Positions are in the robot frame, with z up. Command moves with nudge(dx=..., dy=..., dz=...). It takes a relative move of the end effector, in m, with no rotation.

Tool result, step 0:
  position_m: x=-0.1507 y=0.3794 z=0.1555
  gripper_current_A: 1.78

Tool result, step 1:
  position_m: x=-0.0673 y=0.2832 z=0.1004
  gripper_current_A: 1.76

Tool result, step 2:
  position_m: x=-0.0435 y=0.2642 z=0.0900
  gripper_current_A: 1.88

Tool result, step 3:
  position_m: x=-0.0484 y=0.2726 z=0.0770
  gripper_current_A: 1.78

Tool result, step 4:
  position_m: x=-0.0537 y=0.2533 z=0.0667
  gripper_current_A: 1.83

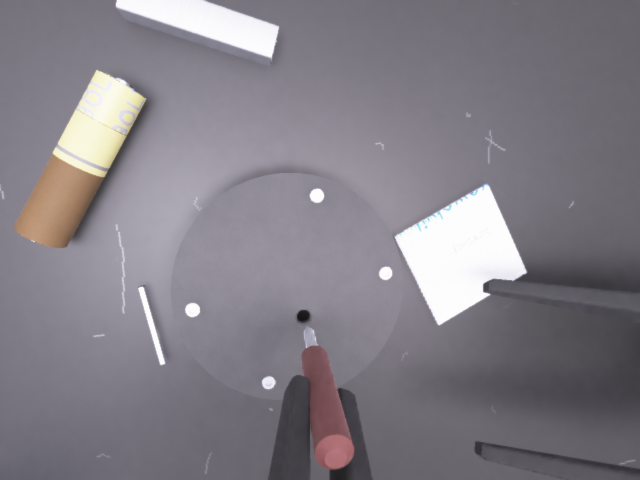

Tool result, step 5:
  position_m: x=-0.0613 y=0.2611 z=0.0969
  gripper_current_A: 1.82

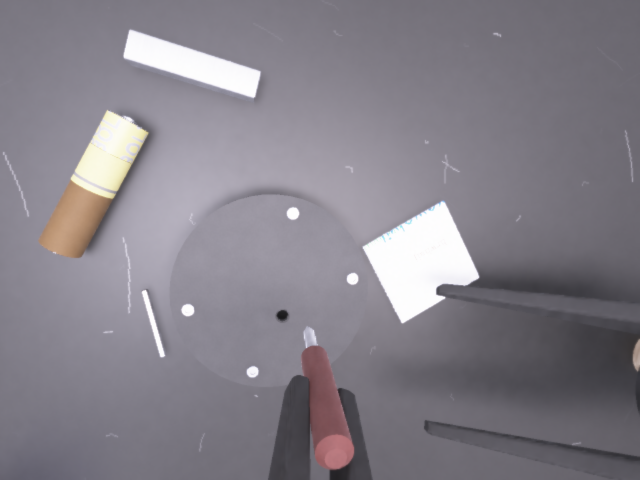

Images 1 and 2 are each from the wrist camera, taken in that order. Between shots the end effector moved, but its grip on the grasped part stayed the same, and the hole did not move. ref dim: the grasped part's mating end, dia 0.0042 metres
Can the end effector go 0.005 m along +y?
nudge(dx=0.0000, dy=0.0050, dz=0.0000)
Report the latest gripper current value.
1.82 A
